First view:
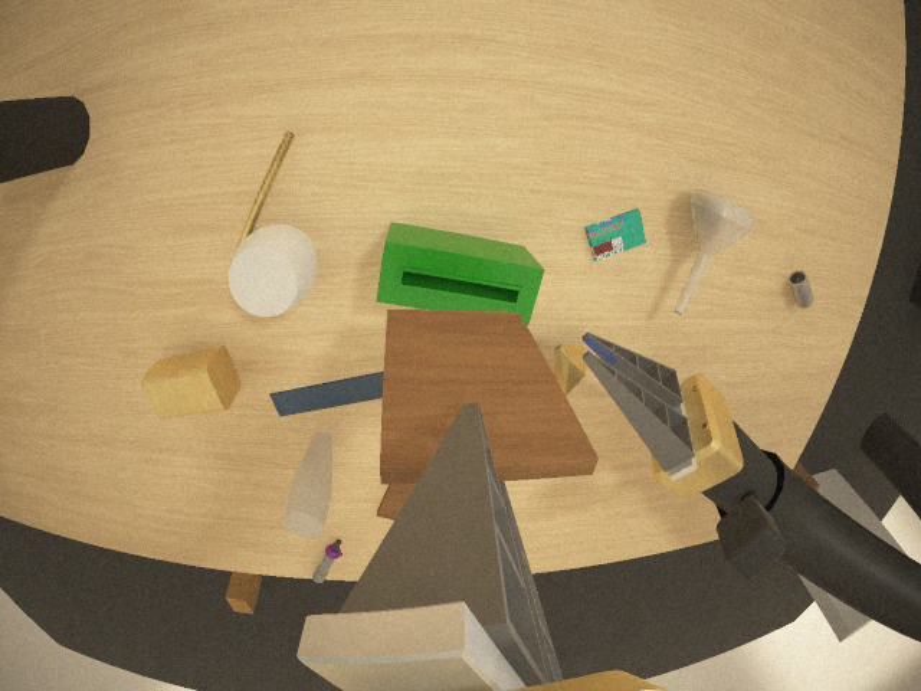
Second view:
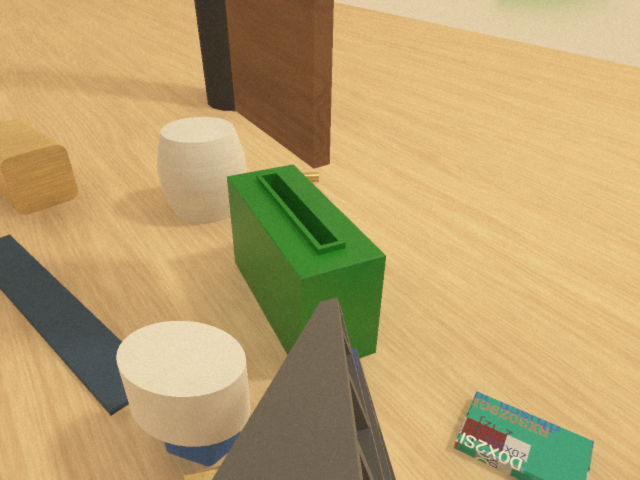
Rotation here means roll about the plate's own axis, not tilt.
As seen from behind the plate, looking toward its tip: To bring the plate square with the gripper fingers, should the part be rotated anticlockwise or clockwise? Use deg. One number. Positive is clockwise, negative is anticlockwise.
-22.7
